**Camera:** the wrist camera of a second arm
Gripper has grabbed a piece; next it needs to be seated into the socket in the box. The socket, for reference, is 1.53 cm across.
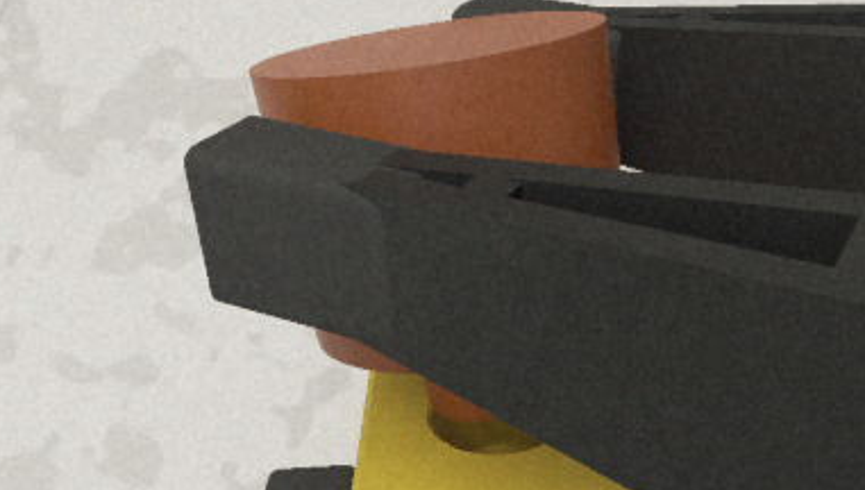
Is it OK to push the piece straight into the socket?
No. Swing the piece's rear end 5 degrees to the right and 9 degrees toward the viewer, pivoting on its leading end. Shift the piece 1 mm to the right and 1 mm toward the viewer. Then guide it straight in.
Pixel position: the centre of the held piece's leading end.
(490, 393)
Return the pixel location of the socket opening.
(500, 410)
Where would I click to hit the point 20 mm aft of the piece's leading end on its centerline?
(459, 216)
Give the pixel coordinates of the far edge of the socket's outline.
(497, 372)
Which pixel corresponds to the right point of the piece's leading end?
(547, 385)
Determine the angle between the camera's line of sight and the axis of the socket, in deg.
55
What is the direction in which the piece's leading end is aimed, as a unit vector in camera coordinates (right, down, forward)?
[0.12, 0.87, 0.48]
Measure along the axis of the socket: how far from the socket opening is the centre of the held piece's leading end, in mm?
1 mm
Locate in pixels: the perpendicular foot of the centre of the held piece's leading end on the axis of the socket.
(499, 400)
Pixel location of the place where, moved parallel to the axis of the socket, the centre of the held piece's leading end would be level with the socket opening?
(490, 403)
